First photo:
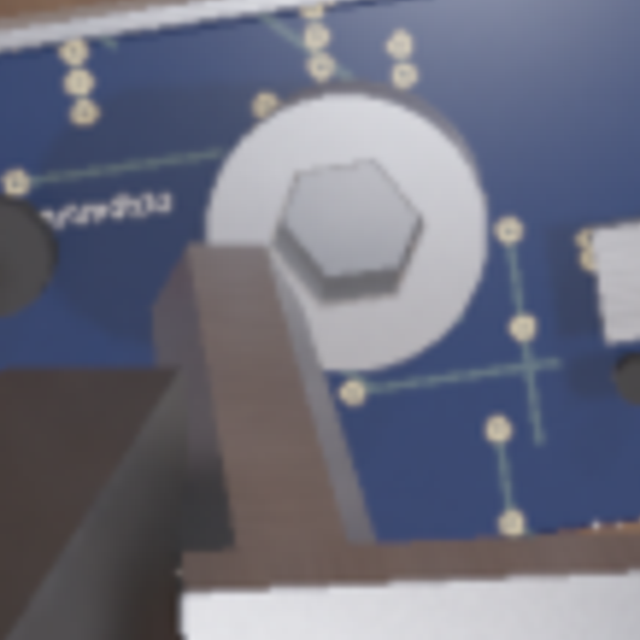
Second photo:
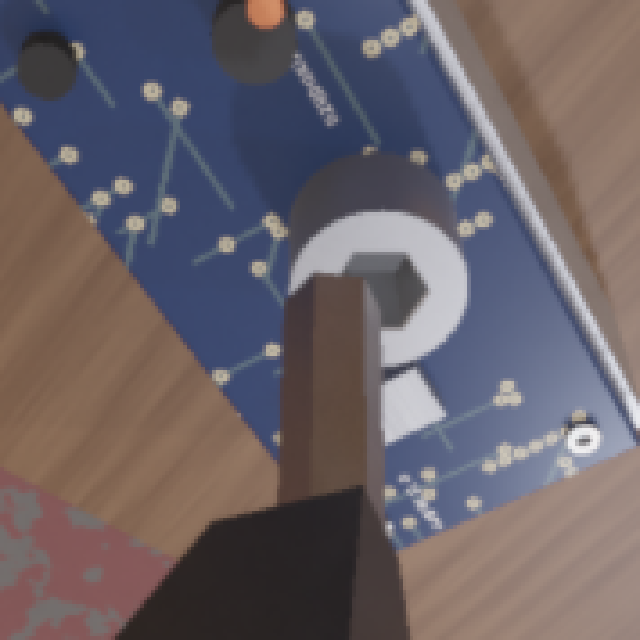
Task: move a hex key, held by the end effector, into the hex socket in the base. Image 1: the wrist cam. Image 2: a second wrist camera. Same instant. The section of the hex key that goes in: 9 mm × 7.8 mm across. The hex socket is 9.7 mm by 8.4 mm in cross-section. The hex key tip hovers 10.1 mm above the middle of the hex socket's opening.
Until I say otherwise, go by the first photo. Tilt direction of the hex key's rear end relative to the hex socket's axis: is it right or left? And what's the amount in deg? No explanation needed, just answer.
Right, 8°
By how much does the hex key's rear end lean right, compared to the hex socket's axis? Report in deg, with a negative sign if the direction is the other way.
8
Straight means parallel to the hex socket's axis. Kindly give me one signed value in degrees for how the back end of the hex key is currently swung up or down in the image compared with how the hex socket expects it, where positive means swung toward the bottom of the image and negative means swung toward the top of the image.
+5°
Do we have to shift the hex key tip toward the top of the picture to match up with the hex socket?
Yes
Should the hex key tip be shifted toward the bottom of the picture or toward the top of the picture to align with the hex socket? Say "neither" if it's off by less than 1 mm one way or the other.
Up
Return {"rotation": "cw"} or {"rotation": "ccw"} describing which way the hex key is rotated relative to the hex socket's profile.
{"rotation": "cw"}
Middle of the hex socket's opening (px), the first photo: (346, 234)
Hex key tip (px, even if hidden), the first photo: (226, 305)
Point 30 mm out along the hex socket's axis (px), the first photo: (319, 324)
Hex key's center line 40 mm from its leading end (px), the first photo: (277, 552)
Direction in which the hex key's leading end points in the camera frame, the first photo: [-0.14, -0.27, 0.95]
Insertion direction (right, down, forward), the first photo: [0.00, -0.18, 0.98]
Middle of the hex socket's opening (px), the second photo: (379, 292)
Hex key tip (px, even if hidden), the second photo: (332, 303)
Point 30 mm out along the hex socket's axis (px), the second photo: (398, 485)
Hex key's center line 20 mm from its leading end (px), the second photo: (331, 468)
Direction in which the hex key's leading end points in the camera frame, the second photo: [-0.02, -0.82, 0.58]
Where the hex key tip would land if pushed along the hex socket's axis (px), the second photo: (329, 244)
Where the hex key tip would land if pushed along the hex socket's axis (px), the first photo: (241, 276)
